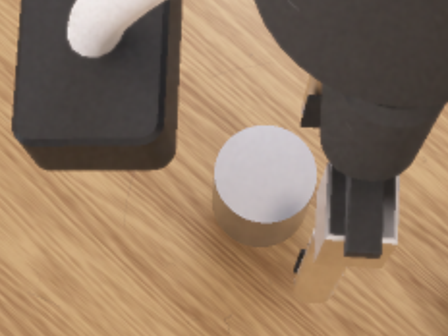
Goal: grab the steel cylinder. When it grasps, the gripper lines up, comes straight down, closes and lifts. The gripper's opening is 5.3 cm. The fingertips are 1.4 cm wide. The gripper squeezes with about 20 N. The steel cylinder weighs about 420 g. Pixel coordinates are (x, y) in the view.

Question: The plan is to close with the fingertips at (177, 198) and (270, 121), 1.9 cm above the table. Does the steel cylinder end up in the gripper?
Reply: No.
